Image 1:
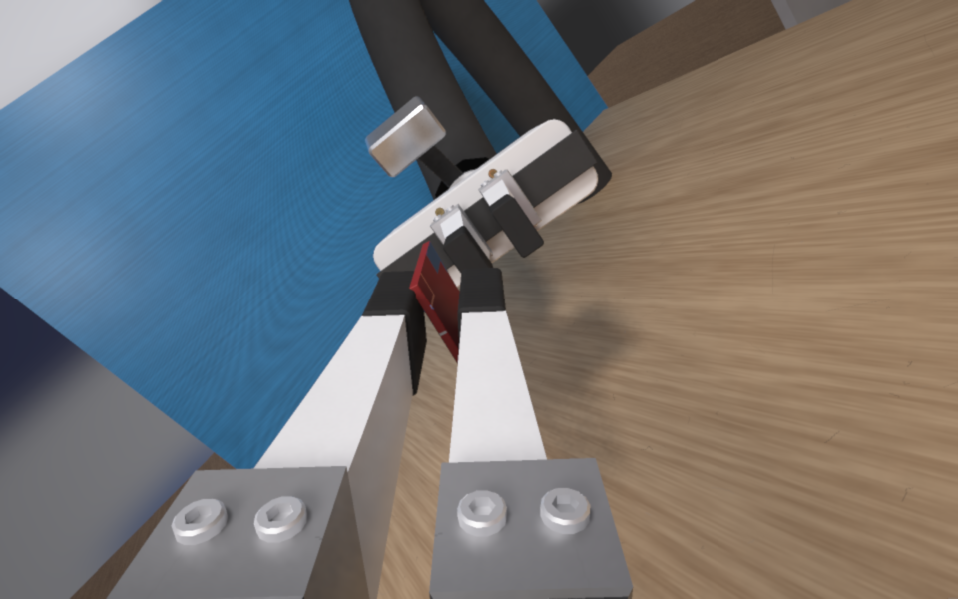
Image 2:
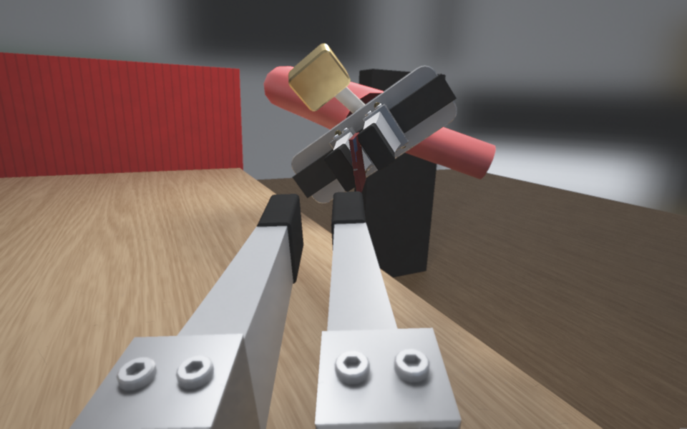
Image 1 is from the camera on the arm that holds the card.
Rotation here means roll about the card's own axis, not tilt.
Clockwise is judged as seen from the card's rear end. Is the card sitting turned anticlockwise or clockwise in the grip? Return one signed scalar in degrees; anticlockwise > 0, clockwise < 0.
26

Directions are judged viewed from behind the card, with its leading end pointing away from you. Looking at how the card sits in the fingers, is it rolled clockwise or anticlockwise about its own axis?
anticlockwise

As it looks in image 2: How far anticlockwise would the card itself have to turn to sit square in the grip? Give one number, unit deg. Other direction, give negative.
26

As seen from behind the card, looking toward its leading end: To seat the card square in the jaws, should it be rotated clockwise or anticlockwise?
clockwise
